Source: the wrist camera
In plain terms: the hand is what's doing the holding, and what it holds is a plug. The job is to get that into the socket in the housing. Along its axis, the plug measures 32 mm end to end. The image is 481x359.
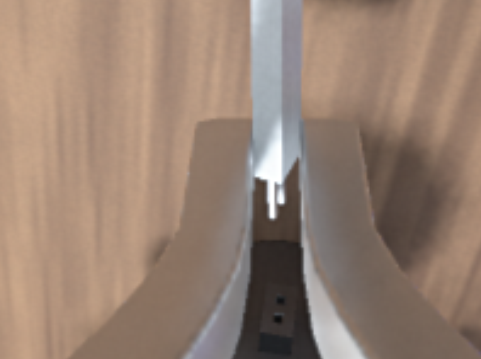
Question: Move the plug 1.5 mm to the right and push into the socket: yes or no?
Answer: No. Swing the plug's tail end 5° to the right and 12° toward the viewer, pivoting on its leading end. Twist it 15° anticlockwise, as seen from its tail end. Then make that move, and guide it straight in.
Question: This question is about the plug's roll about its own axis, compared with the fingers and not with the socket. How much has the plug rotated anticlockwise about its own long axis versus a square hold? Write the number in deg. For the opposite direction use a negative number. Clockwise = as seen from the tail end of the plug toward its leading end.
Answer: -22
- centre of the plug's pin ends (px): (277, 208)
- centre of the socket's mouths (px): (279, 309)
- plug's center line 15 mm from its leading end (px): (277, 100)
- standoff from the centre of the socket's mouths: 20.9 mm
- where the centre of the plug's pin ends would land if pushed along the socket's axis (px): (267, 311)
